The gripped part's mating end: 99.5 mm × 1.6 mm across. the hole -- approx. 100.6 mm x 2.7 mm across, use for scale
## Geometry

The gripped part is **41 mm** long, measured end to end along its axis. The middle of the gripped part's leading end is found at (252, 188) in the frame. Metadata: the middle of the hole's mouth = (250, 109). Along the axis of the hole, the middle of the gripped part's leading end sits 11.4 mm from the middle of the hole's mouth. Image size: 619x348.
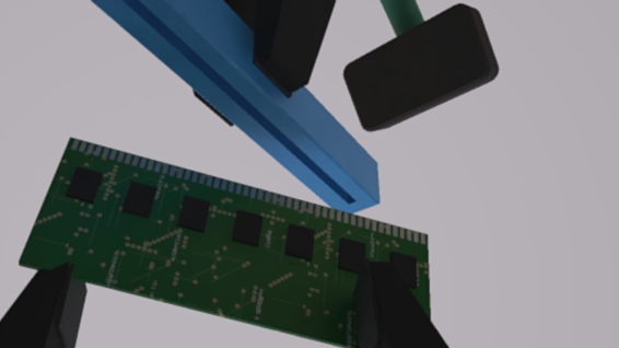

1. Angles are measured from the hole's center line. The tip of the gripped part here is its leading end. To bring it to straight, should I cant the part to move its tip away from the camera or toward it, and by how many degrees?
Tip toward the camera, 7°

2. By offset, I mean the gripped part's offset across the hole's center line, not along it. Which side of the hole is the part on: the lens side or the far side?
the far side

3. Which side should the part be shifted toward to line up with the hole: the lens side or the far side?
the lens side

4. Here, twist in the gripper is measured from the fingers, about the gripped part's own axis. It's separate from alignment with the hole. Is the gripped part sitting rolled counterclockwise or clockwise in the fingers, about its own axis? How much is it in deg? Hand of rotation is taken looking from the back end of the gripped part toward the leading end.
clockwise, 12°

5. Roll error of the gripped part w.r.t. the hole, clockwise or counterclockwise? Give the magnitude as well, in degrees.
counterclockwise, 37°

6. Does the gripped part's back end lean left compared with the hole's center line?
yes

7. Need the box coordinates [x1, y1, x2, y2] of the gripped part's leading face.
[80, 139, 418, 234]

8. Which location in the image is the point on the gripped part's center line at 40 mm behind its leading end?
(230, 315)

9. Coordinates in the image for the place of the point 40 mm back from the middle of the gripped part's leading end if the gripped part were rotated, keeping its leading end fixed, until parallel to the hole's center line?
(246, 325)

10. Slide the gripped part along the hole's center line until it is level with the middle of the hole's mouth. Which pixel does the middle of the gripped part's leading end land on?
(254, 154)
